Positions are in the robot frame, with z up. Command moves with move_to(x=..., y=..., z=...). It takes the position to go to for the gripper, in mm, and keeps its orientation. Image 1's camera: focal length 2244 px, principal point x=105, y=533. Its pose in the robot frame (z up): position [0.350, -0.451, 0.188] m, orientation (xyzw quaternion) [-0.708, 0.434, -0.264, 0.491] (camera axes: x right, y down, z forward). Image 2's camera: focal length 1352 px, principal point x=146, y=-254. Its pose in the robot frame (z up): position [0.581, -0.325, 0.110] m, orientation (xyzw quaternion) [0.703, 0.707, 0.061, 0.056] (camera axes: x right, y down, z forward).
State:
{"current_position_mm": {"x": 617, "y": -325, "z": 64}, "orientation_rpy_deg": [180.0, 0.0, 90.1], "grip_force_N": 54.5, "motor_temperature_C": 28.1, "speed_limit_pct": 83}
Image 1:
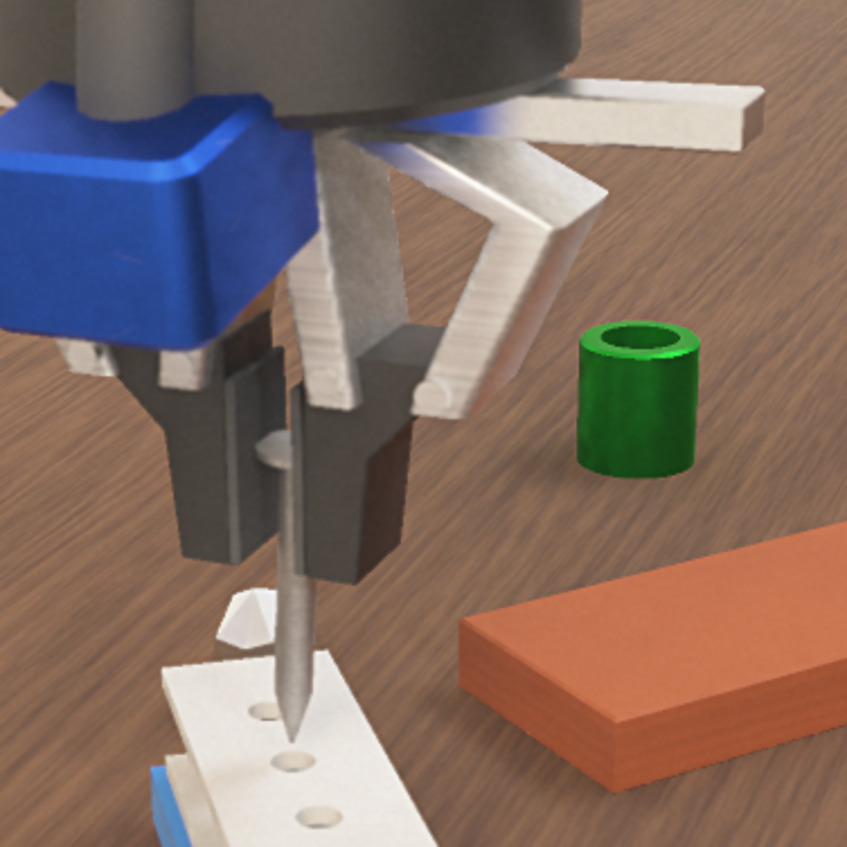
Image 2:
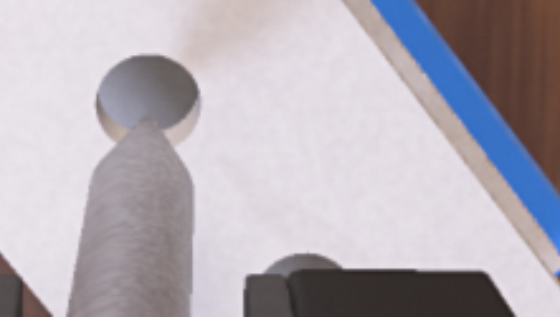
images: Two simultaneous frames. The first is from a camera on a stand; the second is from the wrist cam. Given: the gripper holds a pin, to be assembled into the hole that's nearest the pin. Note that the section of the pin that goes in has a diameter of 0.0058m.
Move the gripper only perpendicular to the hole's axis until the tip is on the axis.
move_to(x=617, y=-325, z=64)
